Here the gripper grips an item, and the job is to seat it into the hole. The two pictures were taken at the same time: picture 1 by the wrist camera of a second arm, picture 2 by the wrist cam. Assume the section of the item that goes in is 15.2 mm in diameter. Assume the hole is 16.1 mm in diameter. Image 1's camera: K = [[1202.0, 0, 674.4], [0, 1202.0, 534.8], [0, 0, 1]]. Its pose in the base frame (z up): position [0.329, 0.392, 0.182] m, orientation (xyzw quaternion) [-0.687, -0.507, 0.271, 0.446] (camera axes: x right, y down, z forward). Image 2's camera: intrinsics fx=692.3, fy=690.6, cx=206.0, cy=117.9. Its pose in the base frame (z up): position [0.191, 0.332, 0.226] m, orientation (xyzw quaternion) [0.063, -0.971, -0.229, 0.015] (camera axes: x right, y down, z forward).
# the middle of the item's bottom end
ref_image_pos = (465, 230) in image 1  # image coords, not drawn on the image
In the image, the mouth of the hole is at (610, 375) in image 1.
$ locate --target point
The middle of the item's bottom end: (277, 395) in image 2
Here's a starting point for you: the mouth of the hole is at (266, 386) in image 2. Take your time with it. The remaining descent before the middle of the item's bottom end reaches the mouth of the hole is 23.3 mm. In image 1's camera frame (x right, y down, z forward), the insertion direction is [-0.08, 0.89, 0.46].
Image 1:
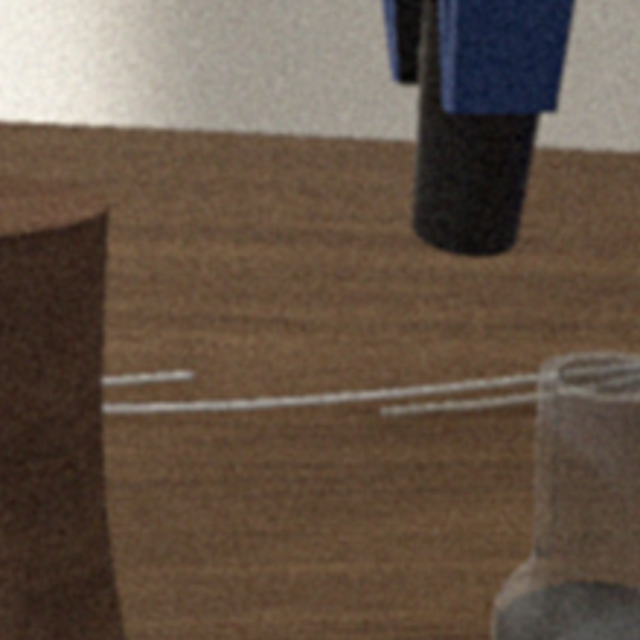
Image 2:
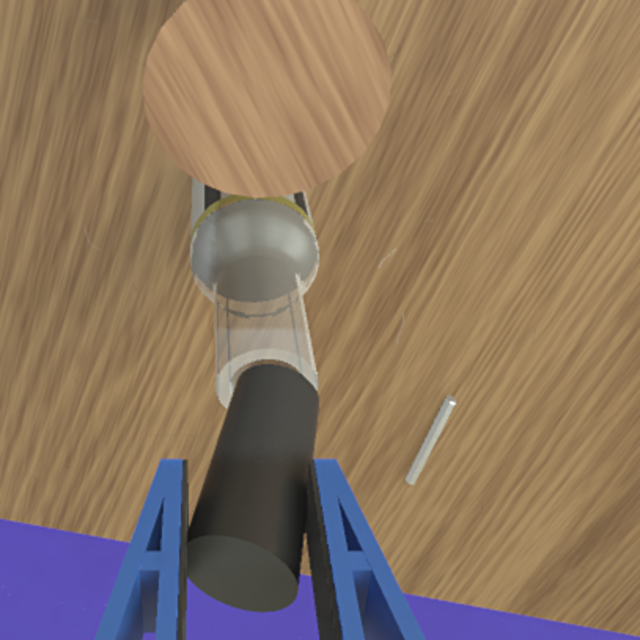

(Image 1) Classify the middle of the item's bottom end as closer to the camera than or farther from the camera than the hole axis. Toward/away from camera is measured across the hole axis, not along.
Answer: closer

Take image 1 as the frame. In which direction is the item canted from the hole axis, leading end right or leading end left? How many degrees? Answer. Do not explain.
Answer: 7° left

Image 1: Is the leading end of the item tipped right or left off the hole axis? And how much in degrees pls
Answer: 7° left

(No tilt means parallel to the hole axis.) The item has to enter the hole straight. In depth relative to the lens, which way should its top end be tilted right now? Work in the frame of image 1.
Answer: Away from the lens

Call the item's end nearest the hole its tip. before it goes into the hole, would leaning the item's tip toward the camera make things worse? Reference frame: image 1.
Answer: no
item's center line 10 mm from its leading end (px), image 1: (473, 161)
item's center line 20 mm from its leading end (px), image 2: (253, 504)
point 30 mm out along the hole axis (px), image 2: (280, 521)
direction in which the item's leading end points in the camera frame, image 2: [0.26, -0.45, 0.85]
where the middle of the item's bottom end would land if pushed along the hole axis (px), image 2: (266, 301)
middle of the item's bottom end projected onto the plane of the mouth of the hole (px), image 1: (465, 392)
